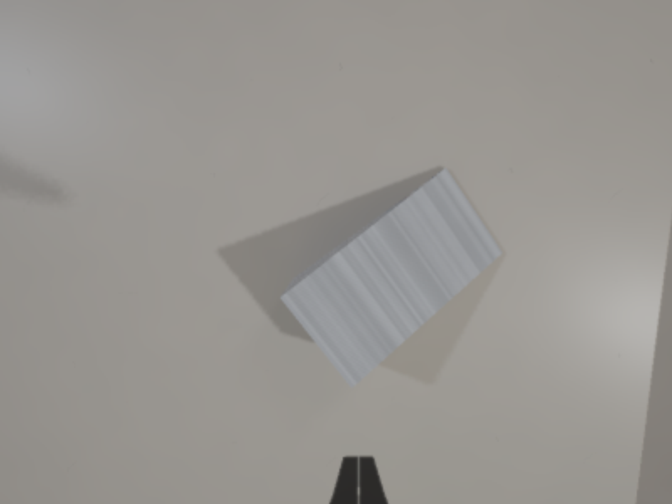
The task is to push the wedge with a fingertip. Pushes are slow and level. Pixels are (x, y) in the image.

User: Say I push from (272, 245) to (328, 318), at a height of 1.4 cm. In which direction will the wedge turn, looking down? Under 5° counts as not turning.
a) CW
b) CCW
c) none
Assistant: b

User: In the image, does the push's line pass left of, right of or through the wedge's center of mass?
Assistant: Left of it

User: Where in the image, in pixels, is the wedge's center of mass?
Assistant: (376, 286)
